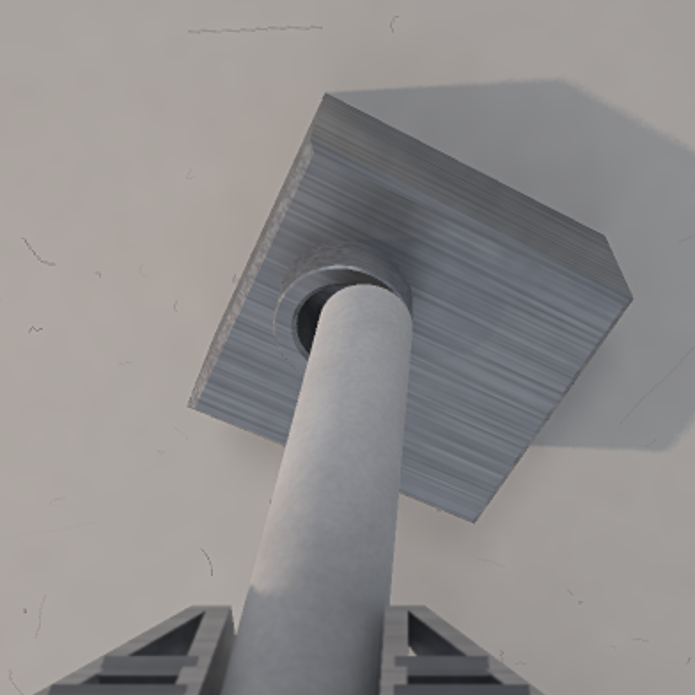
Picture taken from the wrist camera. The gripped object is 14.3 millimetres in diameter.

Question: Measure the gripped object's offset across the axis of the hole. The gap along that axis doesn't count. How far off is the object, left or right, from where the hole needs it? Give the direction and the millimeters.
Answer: 4 mm right

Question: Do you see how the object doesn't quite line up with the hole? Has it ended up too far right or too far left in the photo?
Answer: It's ended up too far right.

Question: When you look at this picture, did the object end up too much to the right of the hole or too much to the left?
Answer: right

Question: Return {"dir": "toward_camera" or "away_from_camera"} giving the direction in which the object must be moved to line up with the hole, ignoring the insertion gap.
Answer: {"dir": "away_from_camera"}

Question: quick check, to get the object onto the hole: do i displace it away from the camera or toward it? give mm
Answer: away from the camera, 5 mm

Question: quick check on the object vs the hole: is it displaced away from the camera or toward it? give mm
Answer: toward the camera, 5 mm

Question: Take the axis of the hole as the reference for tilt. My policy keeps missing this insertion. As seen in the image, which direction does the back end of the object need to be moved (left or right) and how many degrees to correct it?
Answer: Right, 2 degrees

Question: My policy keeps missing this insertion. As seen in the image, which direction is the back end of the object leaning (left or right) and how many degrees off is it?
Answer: Left, 2 degrees
